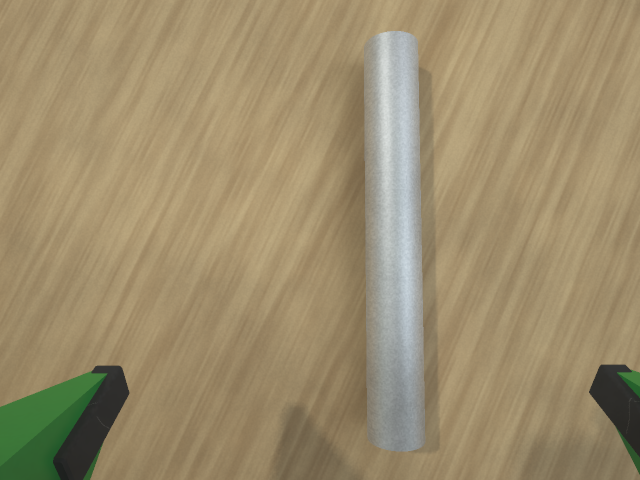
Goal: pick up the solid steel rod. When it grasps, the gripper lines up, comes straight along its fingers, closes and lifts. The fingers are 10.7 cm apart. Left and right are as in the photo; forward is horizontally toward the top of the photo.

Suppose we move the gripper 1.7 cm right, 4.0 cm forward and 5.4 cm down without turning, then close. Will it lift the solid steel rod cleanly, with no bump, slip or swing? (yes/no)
yes

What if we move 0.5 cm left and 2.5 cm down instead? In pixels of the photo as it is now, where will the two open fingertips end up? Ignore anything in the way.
[151, 355] and [518, 354]

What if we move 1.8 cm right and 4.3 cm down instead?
[242, 342] and [557, 342]
